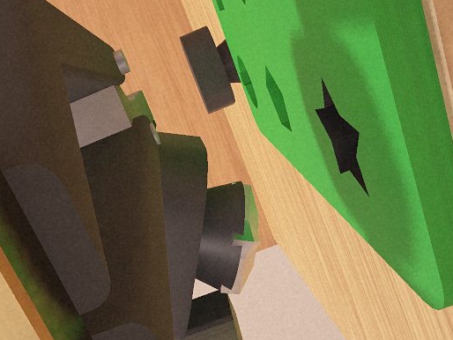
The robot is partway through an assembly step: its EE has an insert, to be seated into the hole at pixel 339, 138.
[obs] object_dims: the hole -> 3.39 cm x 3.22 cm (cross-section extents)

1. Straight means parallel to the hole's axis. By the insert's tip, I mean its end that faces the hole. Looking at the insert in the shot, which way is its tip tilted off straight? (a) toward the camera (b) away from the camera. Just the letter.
b
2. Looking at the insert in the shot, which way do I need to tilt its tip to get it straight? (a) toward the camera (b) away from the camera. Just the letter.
a
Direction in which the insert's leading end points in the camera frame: [0.99, 0.11, 0.04]
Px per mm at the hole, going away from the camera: 1.0
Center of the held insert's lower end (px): (254, 239)
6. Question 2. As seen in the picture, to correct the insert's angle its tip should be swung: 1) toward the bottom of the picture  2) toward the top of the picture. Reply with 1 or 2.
2
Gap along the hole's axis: 31 mm
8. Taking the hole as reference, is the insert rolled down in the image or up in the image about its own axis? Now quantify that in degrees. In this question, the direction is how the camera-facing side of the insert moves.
4° up
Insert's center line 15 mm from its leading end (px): (207, 234)
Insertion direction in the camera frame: [0.93, -0.36, -0.11]
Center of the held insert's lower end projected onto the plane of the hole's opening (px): (349, 204)
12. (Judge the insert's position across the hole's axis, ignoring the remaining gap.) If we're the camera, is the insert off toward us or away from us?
away from us
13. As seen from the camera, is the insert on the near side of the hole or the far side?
far
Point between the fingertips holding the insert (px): (163, 221)
